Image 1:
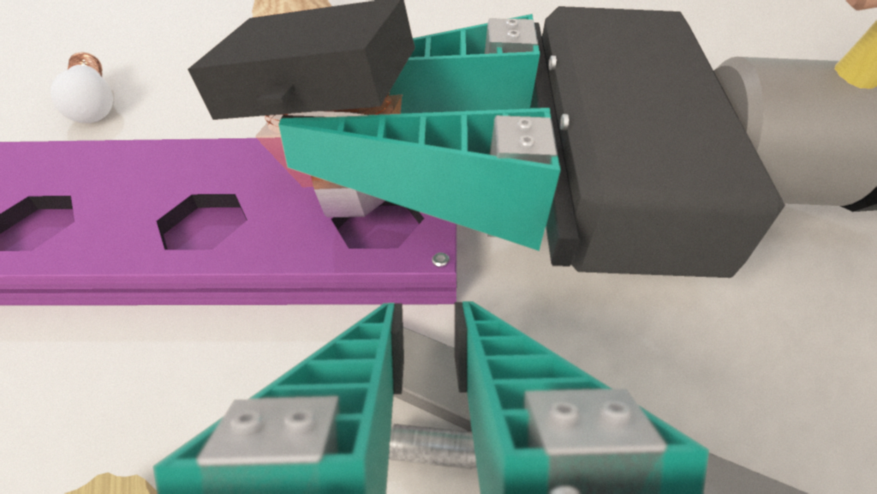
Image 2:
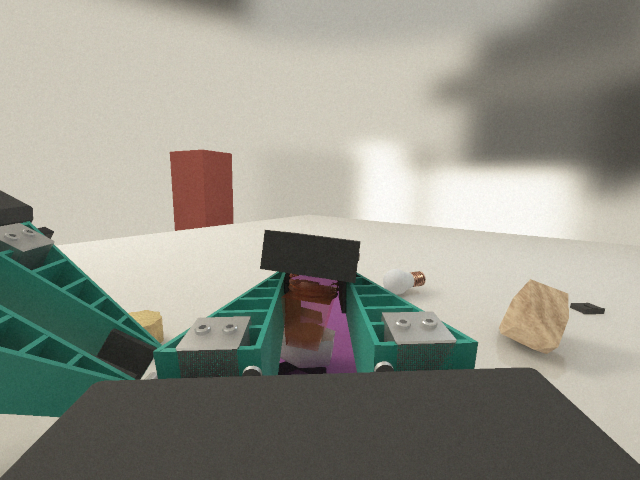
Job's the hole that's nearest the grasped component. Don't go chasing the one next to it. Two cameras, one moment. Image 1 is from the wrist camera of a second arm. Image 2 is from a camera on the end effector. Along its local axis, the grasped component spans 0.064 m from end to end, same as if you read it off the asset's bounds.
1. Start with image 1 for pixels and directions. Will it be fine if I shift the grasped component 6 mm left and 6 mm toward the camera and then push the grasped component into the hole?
No. That move goes the wrong way. Tilt the grasped component's back end 7.8 deg right and 7.9 deg toward the camera, pivoting on its tip. Roll it 10.4 deg counterclockwise, as seen from its back end. Move the grasped component 6 mm right and 6 mm toward the camera. Then slide it straight in.
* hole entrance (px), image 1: [377, 218]
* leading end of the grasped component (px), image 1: [357, 195]
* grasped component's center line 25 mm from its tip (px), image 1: [337, 139]
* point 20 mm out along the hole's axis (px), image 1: [371, 178]
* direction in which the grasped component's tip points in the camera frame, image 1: [0.19, 0.75, 0.63]
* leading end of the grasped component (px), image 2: [305, 355]
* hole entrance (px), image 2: [296, 378]
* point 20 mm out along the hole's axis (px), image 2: [296, 342]
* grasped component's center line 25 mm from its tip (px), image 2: [311, 309]
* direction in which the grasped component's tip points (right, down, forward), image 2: [-0.13, 0.99, 0.02]
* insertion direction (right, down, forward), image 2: [-0.03, 0.98, 0.19]
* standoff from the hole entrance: 8 mm
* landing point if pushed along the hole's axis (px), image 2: [305, 369]
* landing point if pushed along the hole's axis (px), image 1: [359, 211]
